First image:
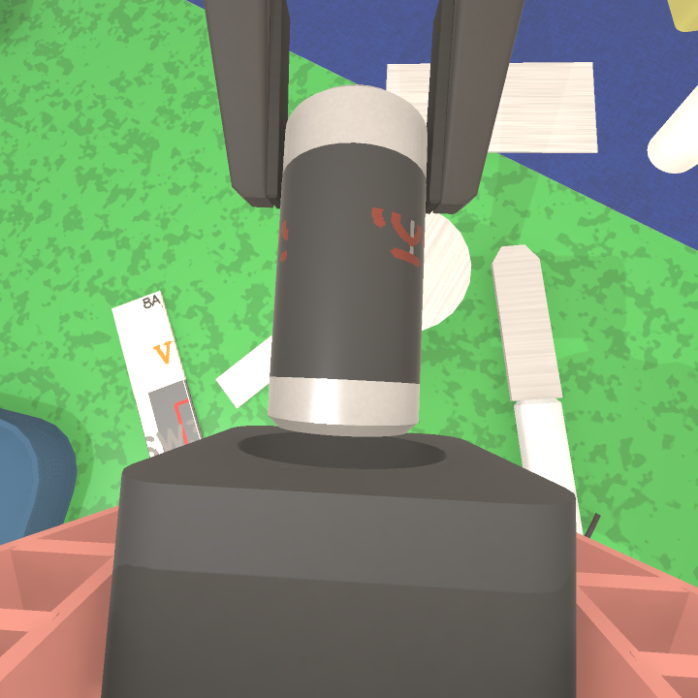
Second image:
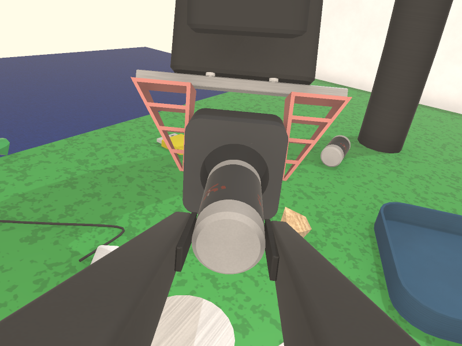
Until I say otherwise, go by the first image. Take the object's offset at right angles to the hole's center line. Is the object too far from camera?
Yes
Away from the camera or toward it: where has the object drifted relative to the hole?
Away from it
